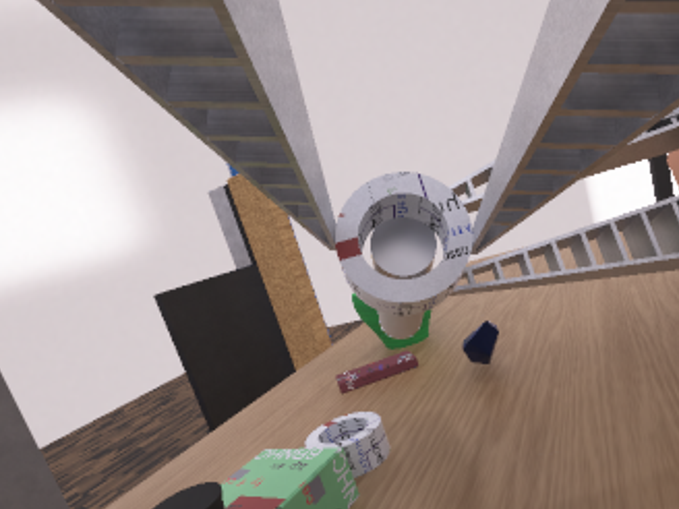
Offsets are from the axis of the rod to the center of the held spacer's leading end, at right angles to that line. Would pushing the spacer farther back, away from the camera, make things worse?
No

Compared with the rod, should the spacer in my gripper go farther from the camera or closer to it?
It should go farther from the camera.
